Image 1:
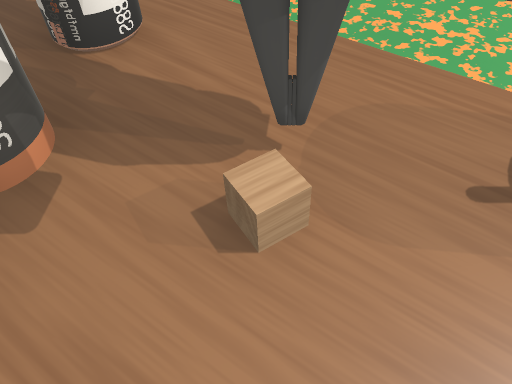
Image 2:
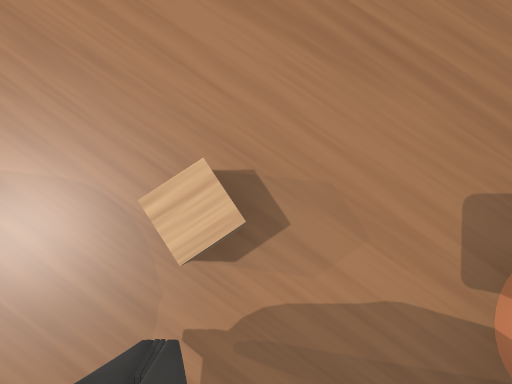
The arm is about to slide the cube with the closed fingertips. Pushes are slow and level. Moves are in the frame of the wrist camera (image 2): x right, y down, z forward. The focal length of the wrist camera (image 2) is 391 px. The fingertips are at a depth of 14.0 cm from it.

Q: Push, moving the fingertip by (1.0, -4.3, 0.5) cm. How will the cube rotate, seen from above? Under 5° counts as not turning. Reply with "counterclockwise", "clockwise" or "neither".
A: neither
